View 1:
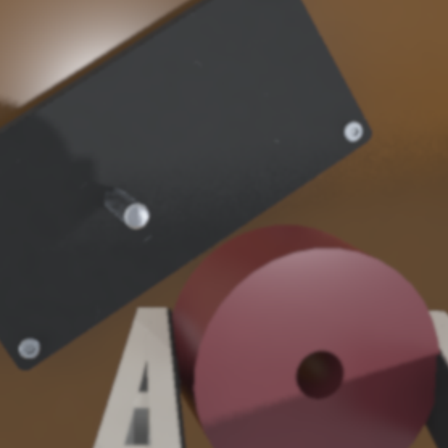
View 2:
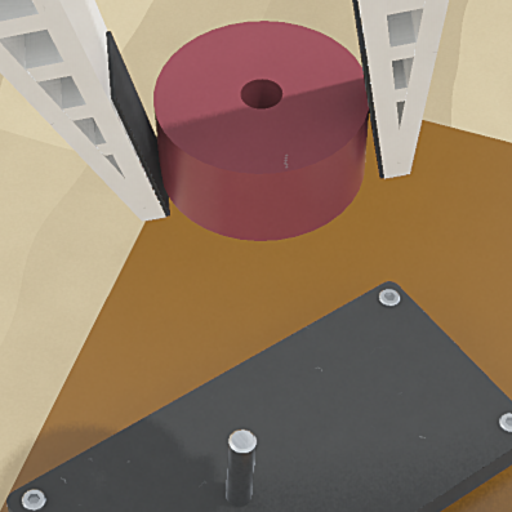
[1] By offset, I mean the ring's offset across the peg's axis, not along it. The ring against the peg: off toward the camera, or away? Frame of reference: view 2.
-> toward the camera
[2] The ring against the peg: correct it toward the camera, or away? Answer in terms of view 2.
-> away
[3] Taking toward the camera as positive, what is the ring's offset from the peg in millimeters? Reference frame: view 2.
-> 1.2 mm
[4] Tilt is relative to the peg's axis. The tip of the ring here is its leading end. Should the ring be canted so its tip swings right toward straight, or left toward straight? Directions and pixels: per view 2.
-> Left
